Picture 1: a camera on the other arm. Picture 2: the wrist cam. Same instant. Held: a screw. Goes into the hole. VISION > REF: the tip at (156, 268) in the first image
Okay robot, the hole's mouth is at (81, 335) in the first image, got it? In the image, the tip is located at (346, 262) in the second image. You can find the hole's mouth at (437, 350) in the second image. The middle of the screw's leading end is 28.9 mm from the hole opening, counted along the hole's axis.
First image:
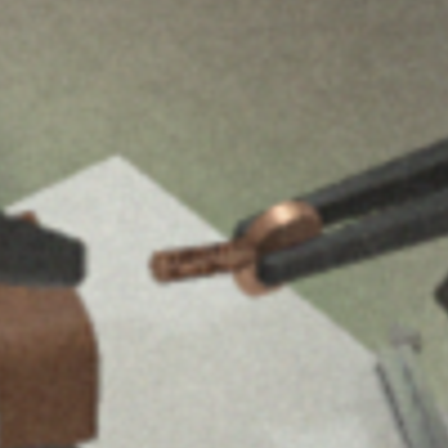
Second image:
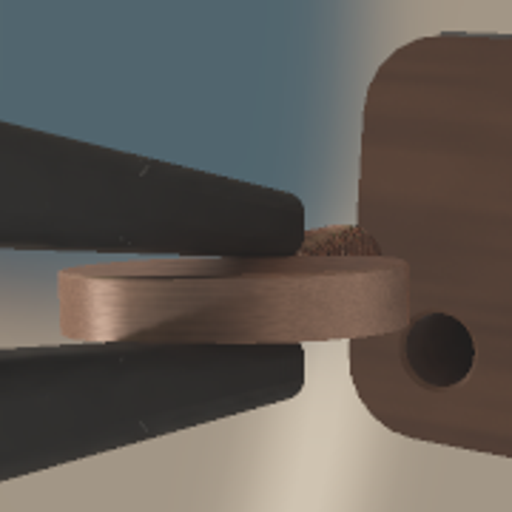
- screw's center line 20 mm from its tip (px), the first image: (216, 259)
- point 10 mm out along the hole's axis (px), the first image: (115, 325)
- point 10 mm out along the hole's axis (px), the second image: (408, 362)
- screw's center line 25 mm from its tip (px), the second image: (284, 281)
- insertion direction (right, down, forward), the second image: [0.48, -0.12, 0.87]
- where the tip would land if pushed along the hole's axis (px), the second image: (438, 241)
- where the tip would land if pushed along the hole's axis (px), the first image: (60, 293)
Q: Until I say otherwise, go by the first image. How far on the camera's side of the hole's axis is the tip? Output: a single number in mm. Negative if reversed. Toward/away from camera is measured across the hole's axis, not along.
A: -9.9
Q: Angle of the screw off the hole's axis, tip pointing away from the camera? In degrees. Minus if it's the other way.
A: -10
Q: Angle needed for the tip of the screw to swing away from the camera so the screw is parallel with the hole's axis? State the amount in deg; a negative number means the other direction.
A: 10
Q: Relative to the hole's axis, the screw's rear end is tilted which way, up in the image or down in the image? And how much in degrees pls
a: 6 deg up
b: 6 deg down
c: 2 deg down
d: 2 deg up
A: b
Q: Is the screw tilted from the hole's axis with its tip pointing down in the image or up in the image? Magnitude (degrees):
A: 6 deg up
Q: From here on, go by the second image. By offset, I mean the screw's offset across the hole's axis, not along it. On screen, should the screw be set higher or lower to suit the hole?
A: lower
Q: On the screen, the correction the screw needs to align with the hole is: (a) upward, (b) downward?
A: (b) downward
